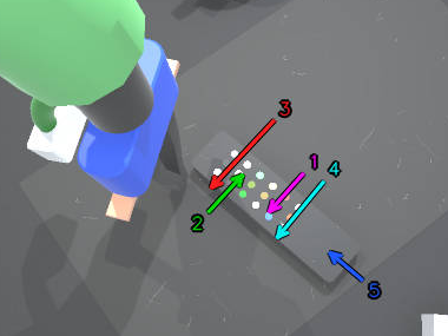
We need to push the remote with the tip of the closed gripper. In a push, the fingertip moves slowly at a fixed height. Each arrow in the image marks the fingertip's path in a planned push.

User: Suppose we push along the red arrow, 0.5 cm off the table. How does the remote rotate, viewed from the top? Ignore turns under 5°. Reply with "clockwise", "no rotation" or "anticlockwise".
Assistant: anticlockwise
